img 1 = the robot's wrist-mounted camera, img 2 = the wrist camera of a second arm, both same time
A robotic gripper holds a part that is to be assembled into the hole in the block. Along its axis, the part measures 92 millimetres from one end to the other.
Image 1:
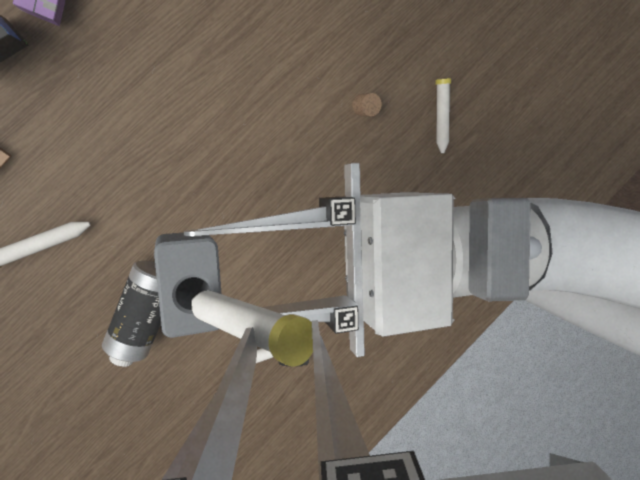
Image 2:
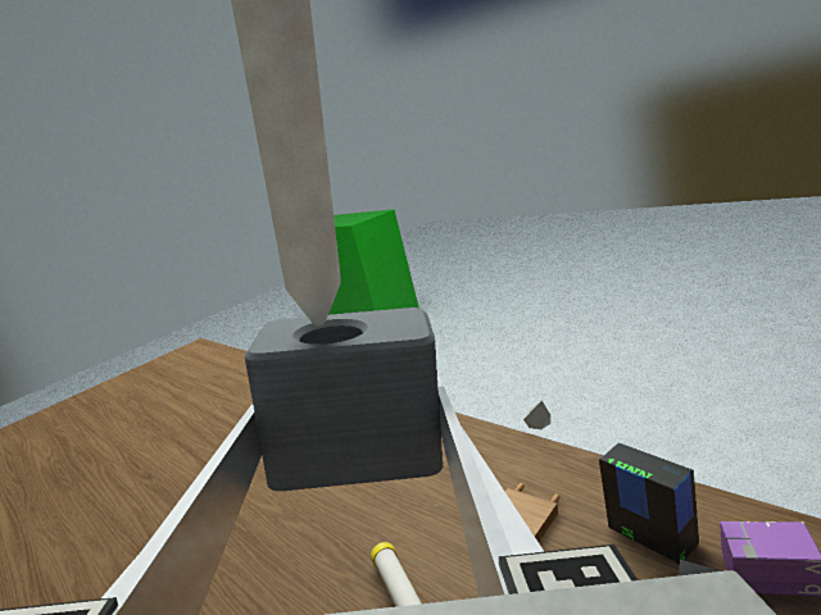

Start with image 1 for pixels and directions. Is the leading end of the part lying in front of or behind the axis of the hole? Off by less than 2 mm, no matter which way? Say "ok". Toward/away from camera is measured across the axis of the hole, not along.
Behind
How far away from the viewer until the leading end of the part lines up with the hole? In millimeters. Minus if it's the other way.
-3
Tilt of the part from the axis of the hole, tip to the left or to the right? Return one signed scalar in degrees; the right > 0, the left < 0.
-20
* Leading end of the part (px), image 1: (195, 301)
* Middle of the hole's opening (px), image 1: (193, 294)
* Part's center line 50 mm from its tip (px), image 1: (241, 319)
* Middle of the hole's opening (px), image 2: (330, 330)
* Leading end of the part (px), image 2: (318, 321)
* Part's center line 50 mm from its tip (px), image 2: (294, 154)
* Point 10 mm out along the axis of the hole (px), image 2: (326, 298)
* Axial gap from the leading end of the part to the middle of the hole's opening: 3 mm
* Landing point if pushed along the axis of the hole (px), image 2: (320, 332)
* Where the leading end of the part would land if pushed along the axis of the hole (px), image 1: (195, 299)
